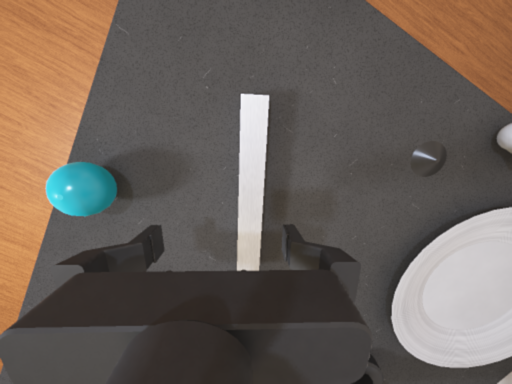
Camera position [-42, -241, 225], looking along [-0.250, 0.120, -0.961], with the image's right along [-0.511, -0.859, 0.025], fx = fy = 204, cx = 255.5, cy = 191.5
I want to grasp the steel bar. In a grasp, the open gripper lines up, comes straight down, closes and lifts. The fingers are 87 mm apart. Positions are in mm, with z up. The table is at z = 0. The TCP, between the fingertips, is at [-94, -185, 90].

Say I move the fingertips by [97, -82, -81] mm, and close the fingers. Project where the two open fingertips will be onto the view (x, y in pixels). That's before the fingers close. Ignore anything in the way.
[204, 76] and [295, 77]

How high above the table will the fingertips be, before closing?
8 mm

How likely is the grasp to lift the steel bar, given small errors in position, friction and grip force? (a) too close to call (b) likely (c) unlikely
c

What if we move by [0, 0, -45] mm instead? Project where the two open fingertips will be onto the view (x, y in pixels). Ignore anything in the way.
[182, 214] and [275, 214]
